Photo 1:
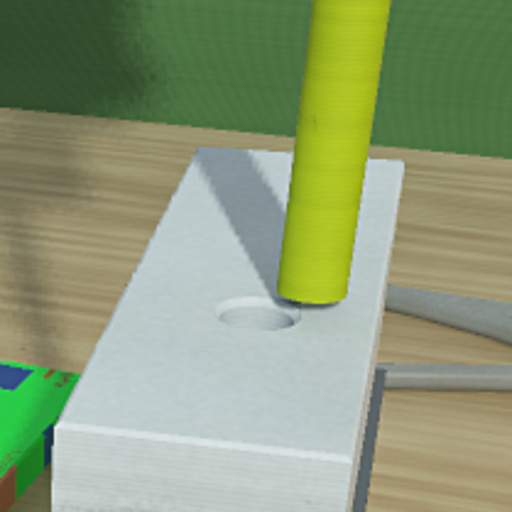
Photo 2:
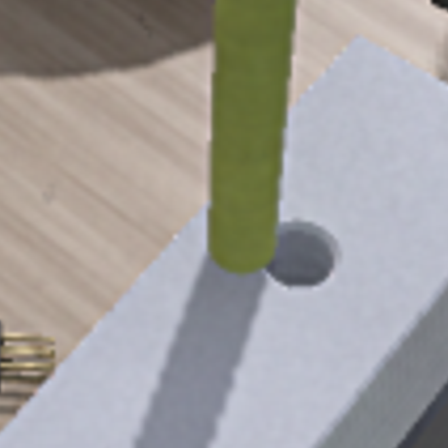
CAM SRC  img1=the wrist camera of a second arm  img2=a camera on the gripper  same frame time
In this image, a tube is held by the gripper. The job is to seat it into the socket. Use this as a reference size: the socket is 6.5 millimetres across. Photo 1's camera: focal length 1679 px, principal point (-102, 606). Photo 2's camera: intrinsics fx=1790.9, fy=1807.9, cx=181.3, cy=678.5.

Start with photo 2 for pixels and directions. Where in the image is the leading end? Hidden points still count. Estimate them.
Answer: (241, 245)
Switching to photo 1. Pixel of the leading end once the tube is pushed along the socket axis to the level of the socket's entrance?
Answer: (309, 304)
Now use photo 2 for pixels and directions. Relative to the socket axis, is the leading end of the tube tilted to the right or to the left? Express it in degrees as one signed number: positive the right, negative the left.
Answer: 2
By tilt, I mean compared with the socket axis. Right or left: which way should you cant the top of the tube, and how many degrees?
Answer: Right, 2 degrees
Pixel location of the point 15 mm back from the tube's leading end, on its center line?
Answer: (248, 132)
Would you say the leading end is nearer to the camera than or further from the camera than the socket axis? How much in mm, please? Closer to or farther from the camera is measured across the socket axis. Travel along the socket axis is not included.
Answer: 0.9 mm nearer
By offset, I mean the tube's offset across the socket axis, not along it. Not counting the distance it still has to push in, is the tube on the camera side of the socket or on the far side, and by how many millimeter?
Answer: On the camera side, 0.9 mm.
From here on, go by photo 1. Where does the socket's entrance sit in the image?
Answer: (256, 313)
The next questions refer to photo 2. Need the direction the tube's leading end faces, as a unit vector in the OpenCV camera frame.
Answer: [-0.01, 0.40, 0.92]
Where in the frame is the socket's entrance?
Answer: (299, 255)
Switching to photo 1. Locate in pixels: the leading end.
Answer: (311, 291)
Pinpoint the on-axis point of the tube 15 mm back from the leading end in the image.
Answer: (334, 121)
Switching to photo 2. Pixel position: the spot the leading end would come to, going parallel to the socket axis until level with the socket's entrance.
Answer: (240, 254)
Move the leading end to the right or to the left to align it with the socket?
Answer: Right
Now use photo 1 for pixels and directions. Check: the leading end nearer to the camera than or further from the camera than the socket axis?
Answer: Further
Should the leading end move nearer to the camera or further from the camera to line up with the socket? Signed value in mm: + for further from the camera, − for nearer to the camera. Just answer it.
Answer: -2.9
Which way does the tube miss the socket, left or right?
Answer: right
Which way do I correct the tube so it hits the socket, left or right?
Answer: left
